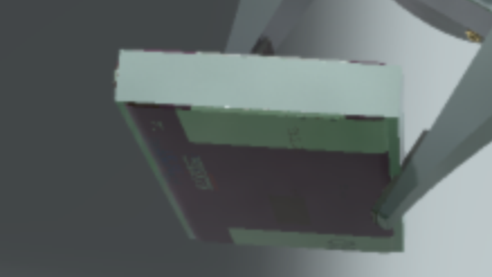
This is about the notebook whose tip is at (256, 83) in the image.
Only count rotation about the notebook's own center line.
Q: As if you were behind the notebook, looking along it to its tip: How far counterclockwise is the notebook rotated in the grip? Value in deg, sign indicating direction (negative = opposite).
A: -28
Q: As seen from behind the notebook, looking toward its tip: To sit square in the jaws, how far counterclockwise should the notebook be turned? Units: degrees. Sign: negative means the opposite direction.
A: 28
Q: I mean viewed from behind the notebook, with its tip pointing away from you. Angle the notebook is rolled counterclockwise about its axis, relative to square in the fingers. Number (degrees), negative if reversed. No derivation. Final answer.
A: -28
